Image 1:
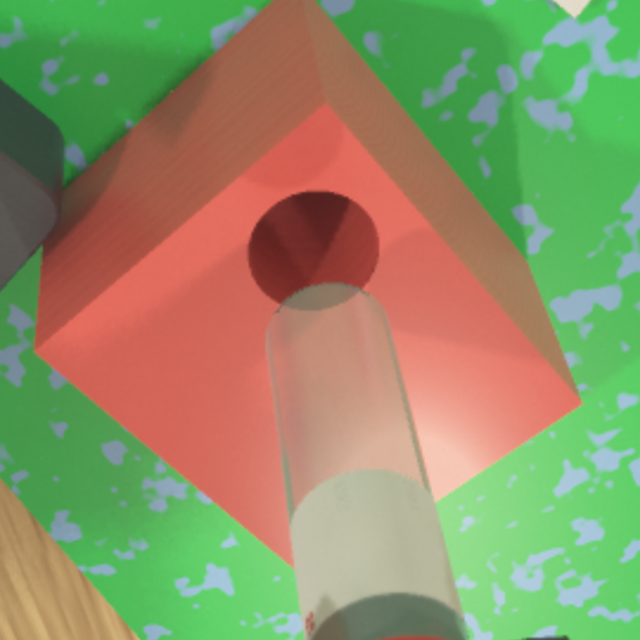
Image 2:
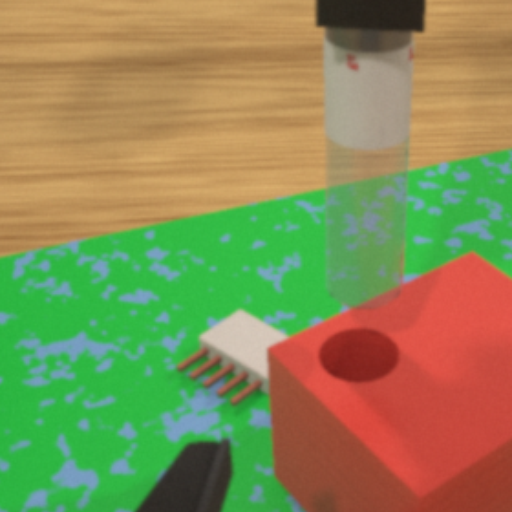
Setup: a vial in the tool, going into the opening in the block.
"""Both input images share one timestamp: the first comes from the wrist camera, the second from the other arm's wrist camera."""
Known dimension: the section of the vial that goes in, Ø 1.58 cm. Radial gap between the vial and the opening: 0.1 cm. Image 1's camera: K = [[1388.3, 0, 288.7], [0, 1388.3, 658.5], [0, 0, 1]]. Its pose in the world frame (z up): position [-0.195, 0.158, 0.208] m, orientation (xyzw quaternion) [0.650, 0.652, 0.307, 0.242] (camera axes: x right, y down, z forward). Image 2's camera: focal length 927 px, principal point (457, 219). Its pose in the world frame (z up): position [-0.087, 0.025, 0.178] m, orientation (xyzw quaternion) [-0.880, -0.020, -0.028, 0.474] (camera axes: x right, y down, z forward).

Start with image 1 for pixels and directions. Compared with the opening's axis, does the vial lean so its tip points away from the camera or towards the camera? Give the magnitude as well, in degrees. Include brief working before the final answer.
If it were straight, the vial would be seen about 33° from end-on
It's seen about 33° from end-on
Its rear end leans 33 - 33 = 0°
So: 0°
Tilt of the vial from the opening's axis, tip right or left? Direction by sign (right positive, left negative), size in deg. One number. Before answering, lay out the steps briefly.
Tip at (327, 335)
50 mm back along its center line: (380, 612)
If it were straight, that would be at (378, 612)
The difference has a component of 2.3 px right
At about 10.05 px/mm, that's 2.3 / 10.05 = 0.2 mm
Its rear end leans asin(0.2 / 50) = 0° that way
So: 0
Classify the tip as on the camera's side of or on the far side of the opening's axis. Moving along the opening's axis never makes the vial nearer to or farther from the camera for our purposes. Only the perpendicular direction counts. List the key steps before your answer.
Image 1: tip at (327, 335), opening at (313, 252)
Image 2: tip at (364, 287), opening at (359, 354)
Let g be the gap along the axis, d the offset away from image 1's camera, and s the offset to the right in image 1
s ≈ -0.2 mm
In image 1 it looks 10.0 mm out along the axis: 0.5 g + 0.87 d = 10.0
In image 2 it looks 13.7 mm out along the axis: 0.75 g + 0.09 d + 0.66 s = 13.7
Solving: g = 18.3 mm, d = 1.0 mm
So: Far side
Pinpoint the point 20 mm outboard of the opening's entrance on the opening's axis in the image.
(329, 335)
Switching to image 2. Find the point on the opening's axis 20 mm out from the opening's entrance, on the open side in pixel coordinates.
(360, 281)
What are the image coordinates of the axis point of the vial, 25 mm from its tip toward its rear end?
(366, 184)
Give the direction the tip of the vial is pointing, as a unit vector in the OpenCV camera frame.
[-0.07, 0.84, 0.54]
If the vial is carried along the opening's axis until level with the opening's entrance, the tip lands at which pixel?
(363, 354)
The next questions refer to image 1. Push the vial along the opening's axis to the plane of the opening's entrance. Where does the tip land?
(313, 258)
